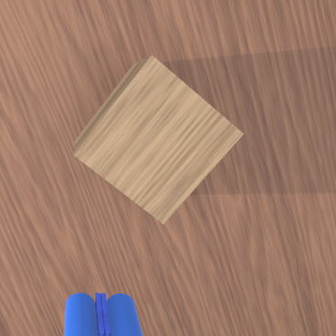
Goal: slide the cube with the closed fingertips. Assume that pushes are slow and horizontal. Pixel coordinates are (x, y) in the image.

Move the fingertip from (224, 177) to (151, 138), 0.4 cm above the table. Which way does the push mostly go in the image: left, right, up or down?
left

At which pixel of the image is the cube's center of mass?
(147, 138)

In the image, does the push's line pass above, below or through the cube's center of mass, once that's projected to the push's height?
Through it

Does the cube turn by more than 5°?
No
